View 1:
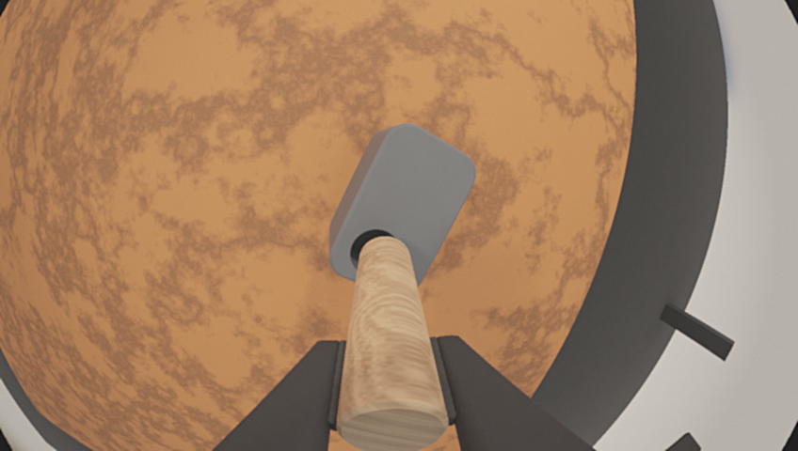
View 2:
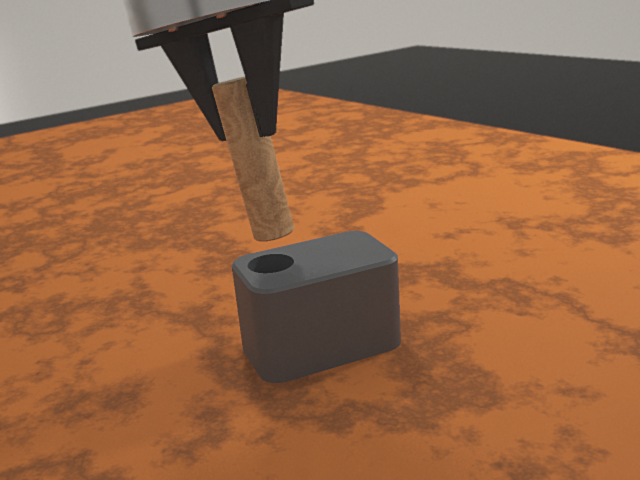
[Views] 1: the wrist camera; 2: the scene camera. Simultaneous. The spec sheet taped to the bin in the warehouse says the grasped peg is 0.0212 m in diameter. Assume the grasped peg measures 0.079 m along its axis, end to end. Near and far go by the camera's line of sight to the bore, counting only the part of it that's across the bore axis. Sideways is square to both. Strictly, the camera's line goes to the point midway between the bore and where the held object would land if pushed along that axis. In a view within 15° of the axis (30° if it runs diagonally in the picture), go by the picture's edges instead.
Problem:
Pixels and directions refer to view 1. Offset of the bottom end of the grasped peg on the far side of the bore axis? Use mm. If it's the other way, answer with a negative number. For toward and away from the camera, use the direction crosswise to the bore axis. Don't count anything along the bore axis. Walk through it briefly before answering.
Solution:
View 1: tip at (384, 259), bore at (375, 253)
View 2: tip at (274, 234), bore at (270, 263)
Let g be the gap along the axis, d the offset away from view 1's camera, and s the offset to the right in view 1
s ≈ 2.8 mm
In view 1 it looks 3.8 mm out along the axis: 0.4 g + 0.92 d - 0.02 s = 3.8
In view 2 it looks 14.2 mm out along the axis: 0.92 g - 0.37 d - 0.17 s = 14.2
Solving: g = 15.0 mm, d = -2.3 mm
So: -2.3
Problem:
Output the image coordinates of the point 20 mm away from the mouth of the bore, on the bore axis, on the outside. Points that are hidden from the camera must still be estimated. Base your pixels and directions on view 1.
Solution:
(382, 271)
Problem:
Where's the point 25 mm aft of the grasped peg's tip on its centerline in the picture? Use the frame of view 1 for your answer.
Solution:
(386, 290)
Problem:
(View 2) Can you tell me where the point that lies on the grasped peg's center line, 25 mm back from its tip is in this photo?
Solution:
(261, 187)
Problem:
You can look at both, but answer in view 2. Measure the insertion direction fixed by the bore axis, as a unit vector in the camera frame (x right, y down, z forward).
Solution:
[0.08, 0.92, 0.38]
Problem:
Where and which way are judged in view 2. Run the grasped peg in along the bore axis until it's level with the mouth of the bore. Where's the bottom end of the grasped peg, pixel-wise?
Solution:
(277, 261)
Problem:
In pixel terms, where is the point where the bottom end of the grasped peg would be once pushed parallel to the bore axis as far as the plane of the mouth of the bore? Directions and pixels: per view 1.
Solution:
(378, 246)
